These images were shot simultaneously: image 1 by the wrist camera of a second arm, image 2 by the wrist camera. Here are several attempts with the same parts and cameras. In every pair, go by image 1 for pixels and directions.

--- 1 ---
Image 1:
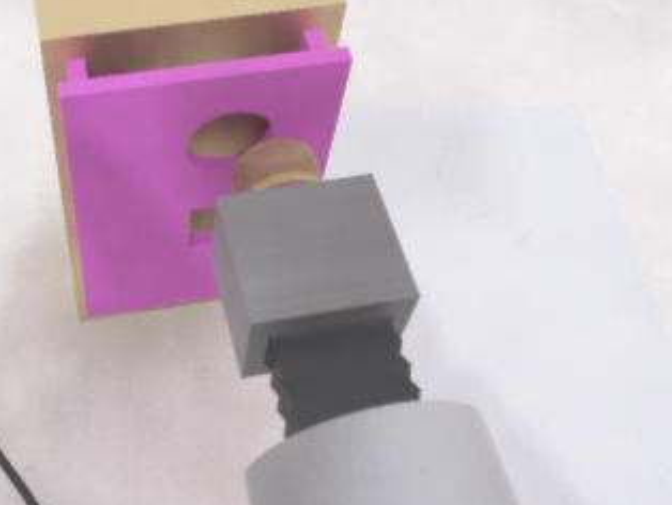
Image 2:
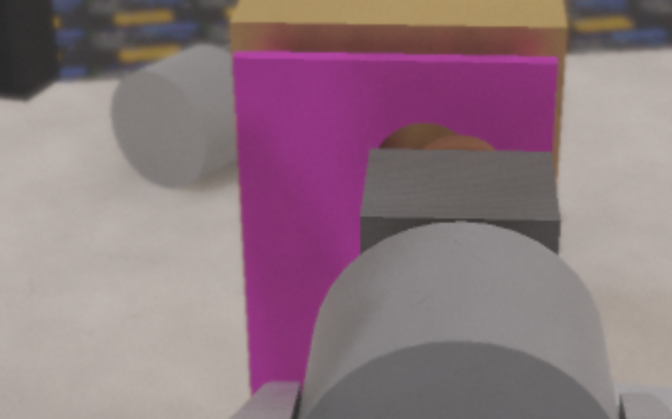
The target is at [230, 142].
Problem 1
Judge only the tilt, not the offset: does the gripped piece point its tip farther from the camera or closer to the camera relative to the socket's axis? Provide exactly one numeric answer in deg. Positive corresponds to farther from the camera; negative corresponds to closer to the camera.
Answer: 0

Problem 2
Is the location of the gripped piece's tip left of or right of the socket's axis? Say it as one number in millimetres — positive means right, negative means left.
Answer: 6
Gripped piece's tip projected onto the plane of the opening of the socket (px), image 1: [260, 130]
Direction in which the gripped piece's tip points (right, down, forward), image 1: [-0.18, -0.80, 0.57]

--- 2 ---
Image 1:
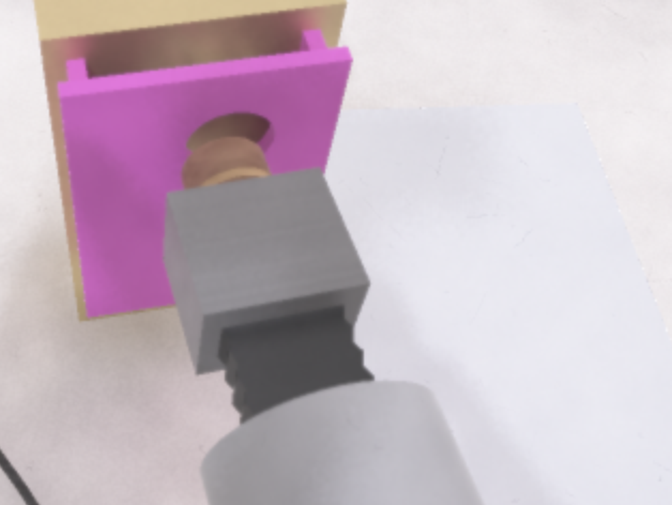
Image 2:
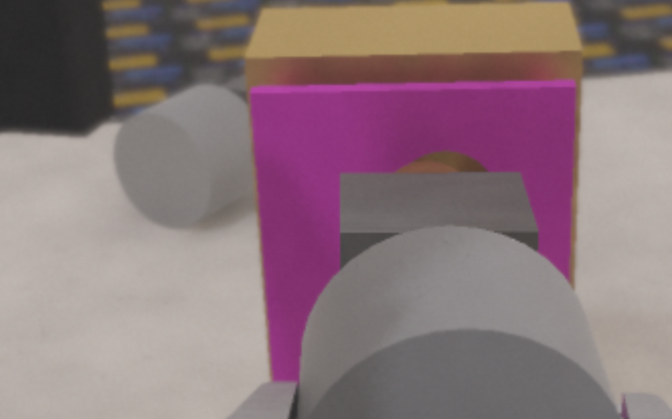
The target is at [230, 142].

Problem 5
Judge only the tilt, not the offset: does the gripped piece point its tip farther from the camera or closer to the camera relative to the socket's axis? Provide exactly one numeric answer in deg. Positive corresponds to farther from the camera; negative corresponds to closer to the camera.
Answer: 2

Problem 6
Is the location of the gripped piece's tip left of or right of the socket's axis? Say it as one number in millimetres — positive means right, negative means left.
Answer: -3
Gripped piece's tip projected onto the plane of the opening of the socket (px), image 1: [214, 139]
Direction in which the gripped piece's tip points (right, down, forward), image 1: [-0.23, -0.77, 0.60]

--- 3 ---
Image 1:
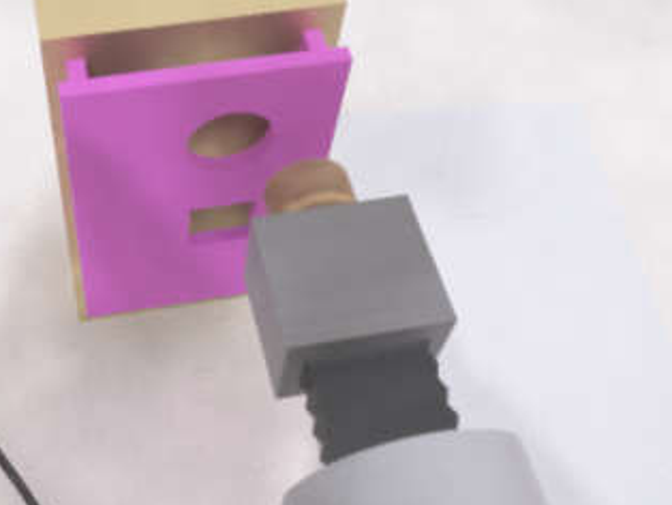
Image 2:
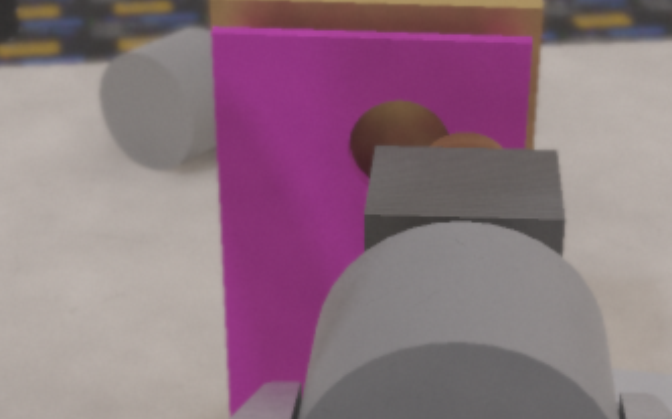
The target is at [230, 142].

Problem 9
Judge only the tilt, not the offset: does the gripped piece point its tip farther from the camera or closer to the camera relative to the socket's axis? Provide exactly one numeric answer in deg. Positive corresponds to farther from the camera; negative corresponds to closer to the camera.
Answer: 0

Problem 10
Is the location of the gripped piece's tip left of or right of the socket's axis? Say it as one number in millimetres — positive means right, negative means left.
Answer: 10
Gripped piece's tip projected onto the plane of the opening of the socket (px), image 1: [287, 131]
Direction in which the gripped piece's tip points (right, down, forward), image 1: [-0.18, -0.80, 0.57]

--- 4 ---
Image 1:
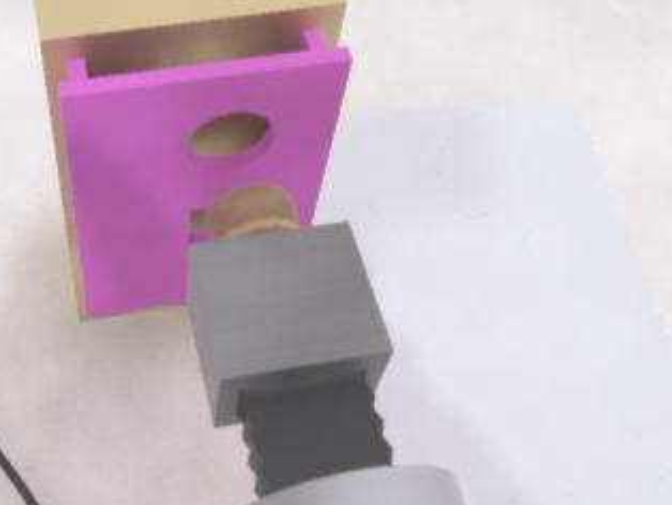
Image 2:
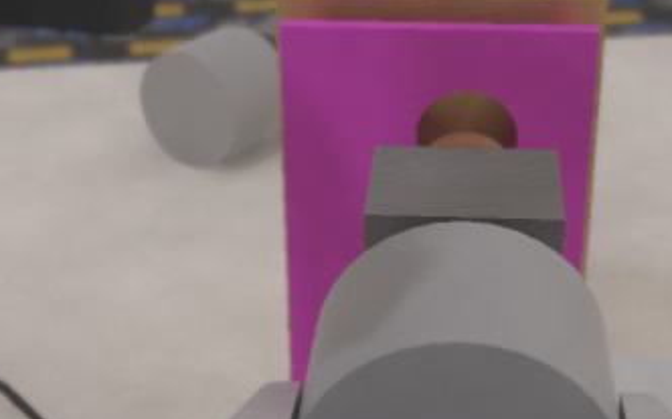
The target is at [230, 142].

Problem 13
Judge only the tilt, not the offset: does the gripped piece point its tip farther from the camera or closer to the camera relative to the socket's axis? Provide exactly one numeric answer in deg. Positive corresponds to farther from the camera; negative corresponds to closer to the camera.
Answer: 0

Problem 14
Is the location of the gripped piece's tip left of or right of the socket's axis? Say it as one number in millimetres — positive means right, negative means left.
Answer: 0
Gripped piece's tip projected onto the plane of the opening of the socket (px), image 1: [230, 142]
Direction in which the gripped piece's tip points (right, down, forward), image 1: [-0.18, -0.80, 0.57]
